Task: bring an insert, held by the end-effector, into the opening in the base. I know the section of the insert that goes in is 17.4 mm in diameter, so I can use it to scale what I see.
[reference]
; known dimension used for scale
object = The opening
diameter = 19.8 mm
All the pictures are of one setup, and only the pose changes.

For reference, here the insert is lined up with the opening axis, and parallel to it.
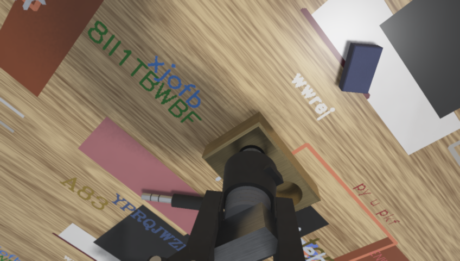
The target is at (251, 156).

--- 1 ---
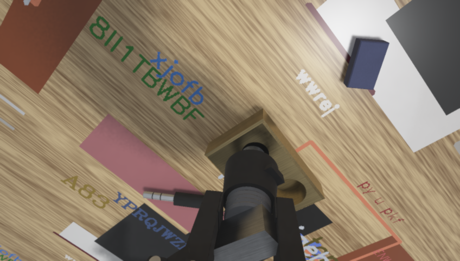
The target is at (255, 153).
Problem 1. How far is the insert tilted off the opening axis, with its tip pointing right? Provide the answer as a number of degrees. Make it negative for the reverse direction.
1
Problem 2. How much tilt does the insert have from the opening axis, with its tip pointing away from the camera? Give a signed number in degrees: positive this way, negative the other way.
-3
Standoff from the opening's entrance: 1.0 mm

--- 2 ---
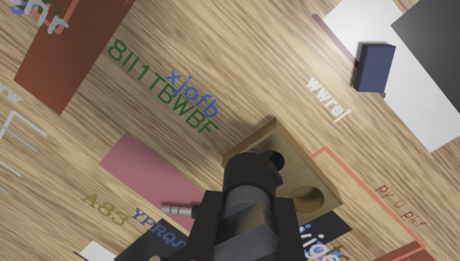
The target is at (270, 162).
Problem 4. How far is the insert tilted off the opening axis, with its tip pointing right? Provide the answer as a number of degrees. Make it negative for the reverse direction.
0
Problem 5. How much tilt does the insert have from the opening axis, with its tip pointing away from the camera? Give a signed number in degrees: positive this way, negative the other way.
0
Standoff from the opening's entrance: 2.0 mm

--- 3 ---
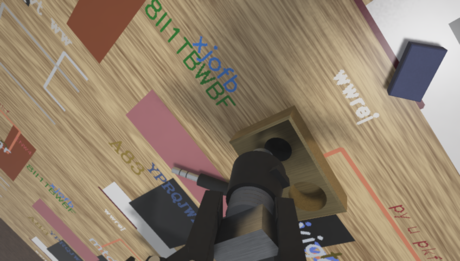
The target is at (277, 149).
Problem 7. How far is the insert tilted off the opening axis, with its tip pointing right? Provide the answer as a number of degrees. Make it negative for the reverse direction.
-9
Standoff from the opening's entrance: 4.3 mm

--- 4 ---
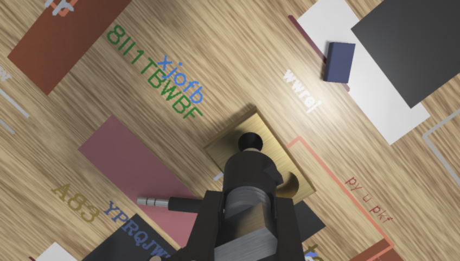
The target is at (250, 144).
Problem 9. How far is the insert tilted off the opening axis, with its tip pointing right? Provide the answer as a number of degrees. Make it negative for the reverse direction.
5
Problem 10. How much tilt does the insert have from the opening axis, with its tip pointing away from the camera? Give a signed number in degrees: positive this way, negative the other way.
-14
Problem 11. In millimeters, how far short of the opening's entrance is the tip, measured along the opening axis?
Unclear at this size: probably 3 to 25 mm. A closer look would help.

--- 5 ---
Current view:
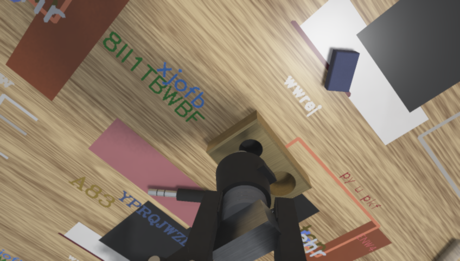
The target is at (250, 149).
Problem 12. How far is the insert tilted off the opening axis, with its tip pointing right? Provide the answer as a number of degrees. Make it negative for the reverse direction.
-4
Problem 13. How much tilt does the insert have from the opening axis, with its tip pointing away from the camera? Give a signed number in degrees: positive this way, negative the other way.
2
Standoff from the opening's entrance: 25.0 mm

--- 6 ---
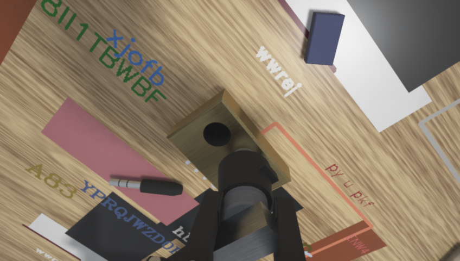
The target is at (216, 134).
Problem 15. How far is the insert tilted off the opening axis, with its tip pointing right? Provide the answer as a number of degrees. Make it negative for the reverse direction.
-4
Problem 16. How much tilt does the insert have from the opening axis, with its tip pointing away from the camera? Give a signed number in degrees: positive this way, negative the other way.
1
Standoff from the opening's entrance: 0.7 mm

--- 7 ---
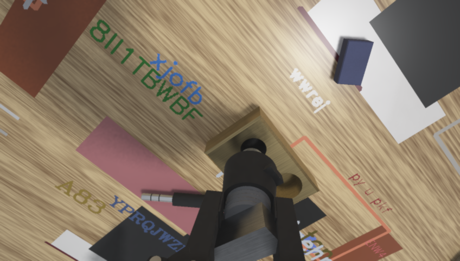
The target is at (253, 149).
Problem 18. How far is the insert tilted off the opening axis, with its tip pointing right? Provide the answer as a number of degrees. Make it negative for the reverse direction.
4
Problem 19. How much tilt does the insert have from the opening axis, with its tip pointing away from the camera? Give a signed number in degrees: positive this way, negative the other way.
-2
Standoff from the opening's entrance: 9.3 mm
